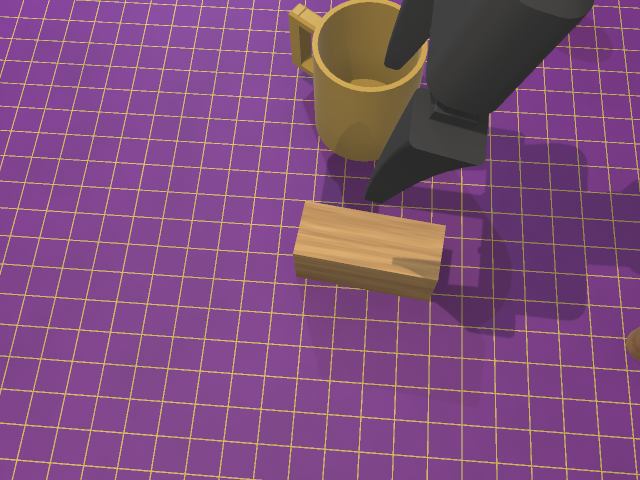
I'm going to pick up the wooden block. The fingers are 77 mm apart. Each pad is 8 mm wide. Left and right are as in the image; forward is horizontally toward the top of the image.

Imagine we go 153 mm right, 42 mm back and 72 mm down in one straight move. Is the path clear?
Yes
